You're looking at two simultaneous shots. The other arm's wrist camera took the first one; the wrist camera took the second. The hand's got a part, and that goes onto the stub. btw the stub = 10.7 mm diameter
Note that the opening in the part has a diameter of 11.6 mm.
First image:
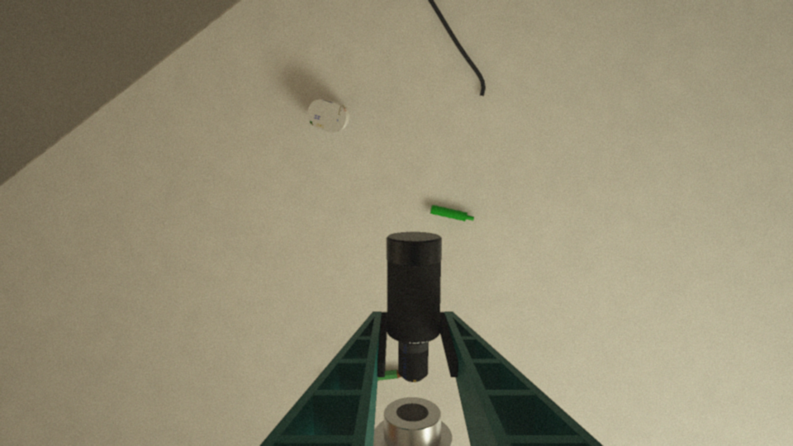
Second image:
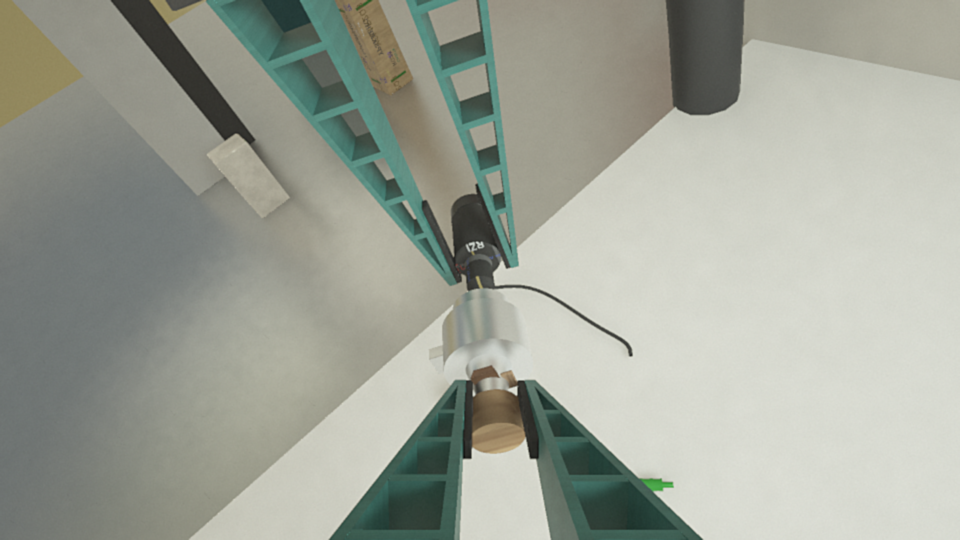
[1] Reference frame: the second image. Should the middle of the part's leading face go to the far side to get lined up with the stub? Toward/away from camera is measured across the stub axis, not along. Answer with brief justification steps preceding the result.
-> The second image: leading end at [481, 309], stub at [481, 290]
The first image: leading end at [412, 412], stub at [413, 377]
Let g be the gap along the axis, d the offset away from the second image's camera, and s the offset to the right in the second image
s ≈ -0.8 mm
In the second image it looks 6.6 mm out along the axis: 0.69 g + 0.73 d = 6.6
In the first image it looks 11.6 mm out along the axis: 0.89 g - 0.45 d - 0.12 s = 11.6
Solving: g = 11.8 mm, d = -2.1 mm
Final answer: Yes
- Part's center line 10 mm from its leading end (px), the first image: [412, 437]
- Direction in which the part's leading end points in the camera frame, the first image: [-0.01, -0.99, -0.15]
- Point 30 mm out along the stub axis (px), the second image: [488, 352]
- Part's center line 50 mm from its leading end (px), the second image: [497, 434]
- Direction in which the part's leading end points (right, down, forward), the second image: [-0.09, -0.66, 0.75]
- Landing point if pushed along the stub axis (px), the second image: [478, 286]
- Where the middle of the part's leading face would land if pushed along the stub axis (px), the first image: [412, 380]
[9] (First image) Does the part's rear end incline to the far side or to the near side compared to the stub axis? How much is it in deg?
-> 0 degrees
